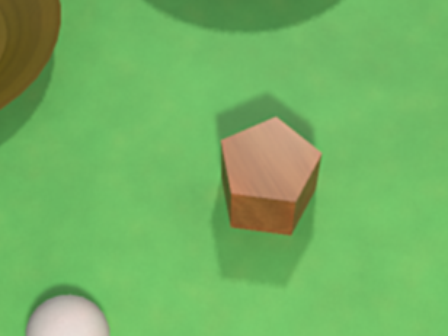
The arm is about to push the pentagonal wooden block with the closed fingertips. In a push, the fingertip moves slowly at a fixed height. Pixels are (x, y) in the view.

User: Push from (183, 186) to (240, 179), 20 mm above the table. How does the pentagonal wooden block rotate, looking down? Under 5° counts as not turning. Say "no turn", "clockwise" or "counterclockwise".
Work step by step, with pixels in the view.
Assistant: In the view, it goes mostly right.
The center of mass is at (267, 178).
The push's line passes through the center of mass.
Pushing right, through the center of mass, slides it with almost no turn.
Answer: no turn
